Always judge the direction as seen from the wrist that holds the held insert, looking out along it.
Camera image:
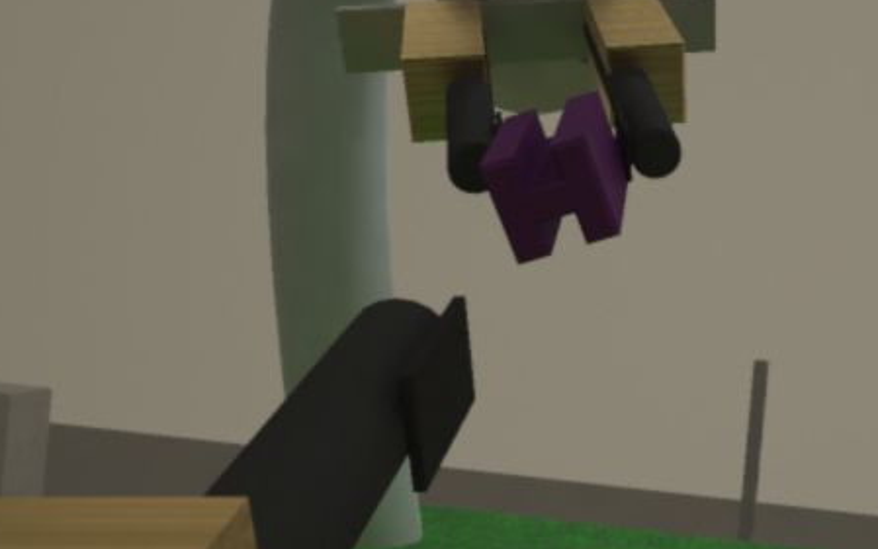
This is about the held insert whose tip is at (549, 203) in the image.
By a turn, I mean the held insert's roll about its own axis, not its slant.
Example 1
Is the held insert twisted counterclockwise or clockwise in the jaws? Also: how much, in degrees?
15 deg clockwise

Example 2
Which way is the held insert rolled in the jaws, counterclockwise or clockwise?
clockwise
